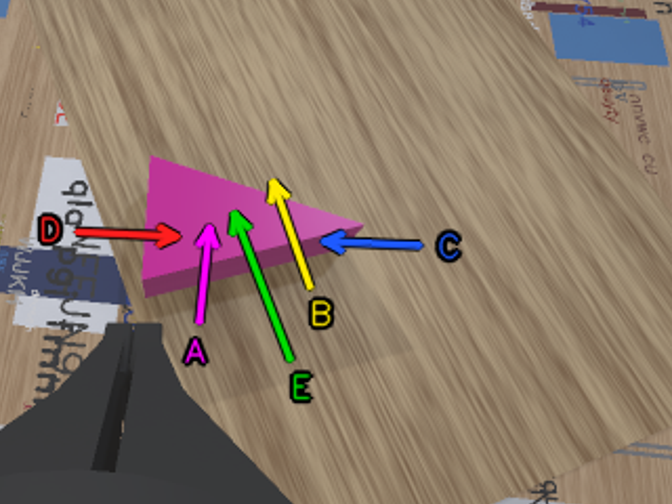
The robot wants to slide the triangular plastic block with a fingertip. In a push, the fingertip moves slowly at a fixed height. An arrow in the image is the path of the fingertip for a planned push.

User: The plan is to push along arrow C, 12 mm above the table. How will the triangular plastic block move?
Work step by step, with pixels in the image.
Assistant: The push goes from (419, 245) to (324, 241).
In the image, it goes mostly left.
The center of mass is at (215, 231). Projected to the push's height, it's at (214, 235).
The push's line passes through the center of mass.
Pushing left, through the center of mass, slides it with almost no turn.
Answer: It slides along with almost no turn.
